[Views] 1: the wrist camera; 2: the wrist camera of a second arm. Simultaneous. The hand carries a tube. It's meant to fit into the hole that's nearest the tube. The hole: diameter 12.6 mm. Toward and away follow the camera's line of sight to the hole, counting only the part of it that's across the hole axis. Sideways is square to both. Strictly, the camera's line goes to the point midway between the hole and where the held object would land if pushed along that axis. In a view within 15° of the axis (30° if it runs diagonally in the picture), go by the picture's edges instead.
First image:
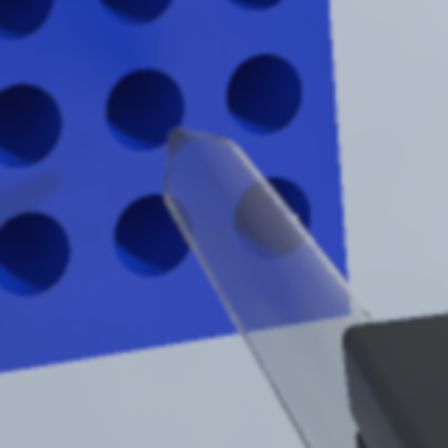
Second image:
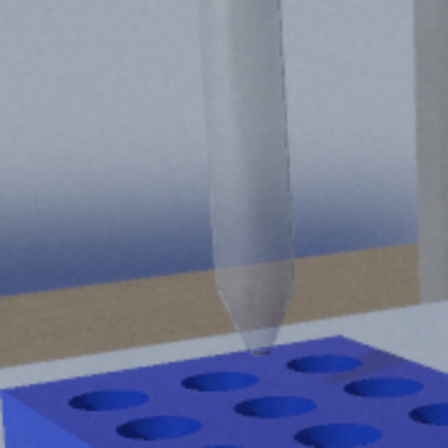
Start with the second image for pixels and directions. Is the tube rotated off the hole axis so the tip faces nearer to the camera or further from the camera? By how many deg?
further, 1°

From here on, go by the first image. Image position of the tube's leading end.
(177, 138)

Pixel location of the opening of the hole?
(145, 109)

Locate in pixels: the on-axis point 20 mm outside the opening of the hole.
(192, 190)

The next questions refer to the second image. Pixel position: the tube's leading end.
(260, 353)

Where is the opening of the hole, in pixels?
(275, 406)

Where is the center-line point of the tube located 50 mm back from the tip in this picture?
(239, 11)

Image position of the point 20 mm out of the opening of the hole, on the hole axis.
(269, 276)

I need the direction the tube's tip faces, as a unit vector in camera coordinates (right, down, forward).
[0.04, 0.96, 0.26]

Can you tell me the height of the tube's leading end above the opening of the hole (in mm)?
8.5 mm

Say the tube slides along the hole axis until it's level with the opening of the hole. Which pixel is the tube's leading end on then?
(262, 409)

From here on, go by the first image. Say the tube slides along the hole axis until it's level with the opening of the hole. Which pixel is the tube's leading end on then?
(158, 107)
